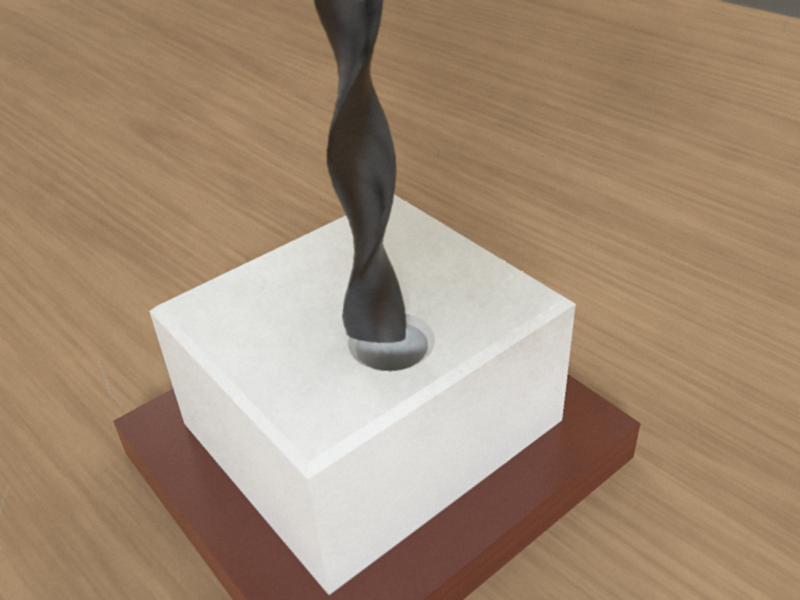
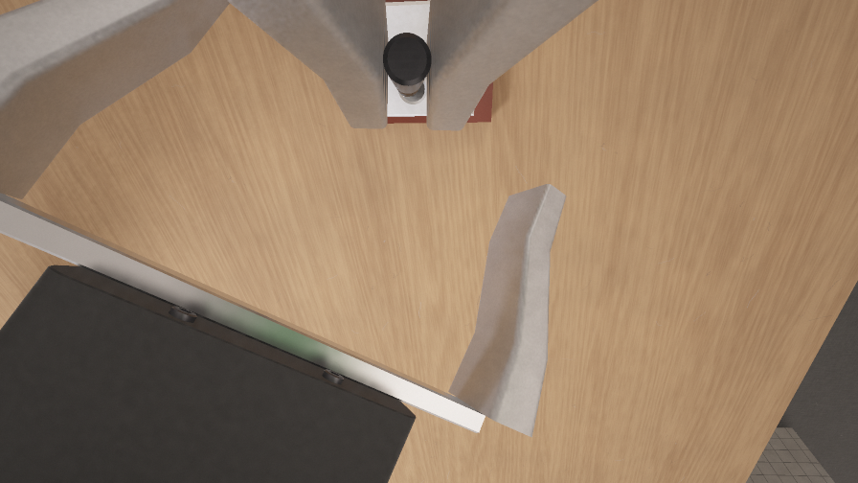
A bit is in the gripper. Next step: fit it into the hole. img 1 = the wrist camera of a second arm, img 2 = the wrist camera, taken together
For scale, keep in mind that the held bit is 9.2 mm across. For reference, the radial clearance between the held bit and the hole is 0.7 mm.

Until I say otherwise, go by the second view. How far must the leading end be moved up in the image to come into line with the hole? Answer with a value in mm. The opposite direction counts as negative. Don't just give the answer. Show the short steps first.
Leading end at (408, 86), hole at (412, 89)
Gap along the axis ≈ 1.2 mm
Pushed straight in, it lands at (408, 86)
Its miss has a component of 3.1 px up in the image
Scale that way ≈ 2.45 px/mm
Offset = 3.1 / 2.45 = 1.3 mm
=> -1.3
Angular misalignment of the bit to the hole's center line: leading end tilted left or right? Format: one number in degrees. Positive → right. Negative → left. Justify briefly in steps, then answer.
Leading end at (408, 86)
50 mm back along its center line: (407, 78)
If it were straight, that would be at (386, 112)
The difference has a component of 21.4 px right
At about 3.15 px/mm, that's 21.4 / 3.15 = 6.8 mm
Its tail end leans asin(6.8 / 50) = 8° that way, so its leading end points left
=> -8
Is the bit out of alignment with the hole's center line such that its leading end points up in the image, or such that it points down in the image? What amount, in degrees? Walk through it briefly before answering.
Leading end at (408, 86)
50 mm back along its center line: (407, 78)
If it were straight, that would be at (386, 112)
The difference has a component of 33.7 px up in the image
At about 3.37 px/mm, that's 33.7 / 3.37 = 10.0 mm
Its tail end leans asin(10.0 / 50) = 12° that way, so its leading end points down in the image
=> down, 12°
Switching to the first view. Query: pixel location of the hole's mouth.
(391, 340)
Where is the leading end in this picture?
(375, 335)
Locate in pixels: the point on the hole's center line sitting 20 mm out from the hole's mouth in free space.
(383, 226)
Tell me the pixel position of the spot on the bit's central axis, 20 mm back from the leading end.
(364, 204)
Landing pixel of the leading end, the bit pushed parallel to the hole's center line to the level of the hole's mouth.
(376, 341)
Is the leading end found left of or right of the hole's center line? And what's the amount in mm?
left, 2.2 mm
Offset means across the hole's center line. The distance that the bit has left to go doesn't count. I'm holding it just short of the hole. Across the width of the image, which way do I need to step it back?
To the right.
